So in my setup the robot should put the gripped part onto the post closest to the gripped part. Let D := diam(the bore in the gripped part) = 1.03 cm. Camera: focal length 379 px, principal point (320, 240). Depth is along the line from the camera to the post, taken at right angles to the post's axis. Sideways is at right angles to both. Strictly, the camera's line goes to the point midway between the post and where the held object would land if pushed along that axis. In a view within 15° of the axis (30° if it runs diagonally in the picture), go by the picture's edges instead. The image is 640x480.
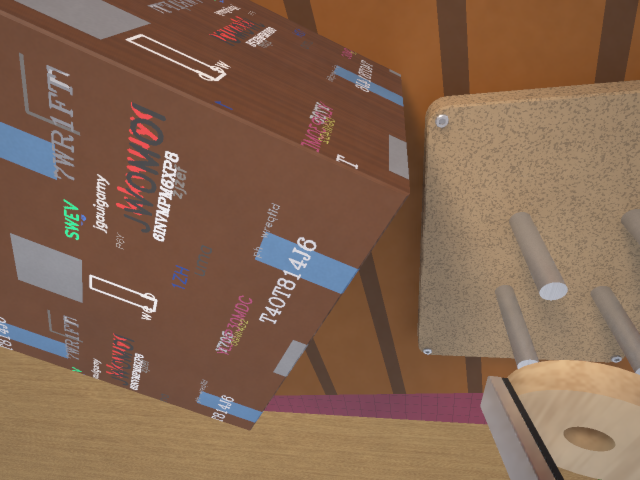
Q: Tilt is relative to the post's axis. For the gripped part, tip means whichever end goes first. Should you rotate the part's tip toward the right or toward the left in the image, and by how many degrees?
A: Toward the left, 16°
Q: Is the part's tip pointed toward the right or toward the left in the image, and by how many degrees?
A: Toward the right, 16°
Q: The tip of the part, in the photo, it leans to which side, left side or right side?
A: right
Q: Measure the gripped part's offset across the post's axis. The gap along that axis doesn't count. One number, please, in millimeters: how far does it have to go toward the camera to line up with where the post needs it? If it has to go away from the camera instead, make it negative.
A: -10.0 mm
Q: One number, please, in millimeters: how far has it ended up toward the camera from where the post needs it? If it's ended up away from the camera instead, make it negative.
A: +10.0 mm
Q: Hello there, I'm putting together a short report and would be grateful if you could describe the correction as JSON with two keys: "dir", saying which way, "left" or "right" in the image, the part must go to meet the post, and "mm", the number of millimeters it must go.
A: {"dir": "right", "mm": 4.6}
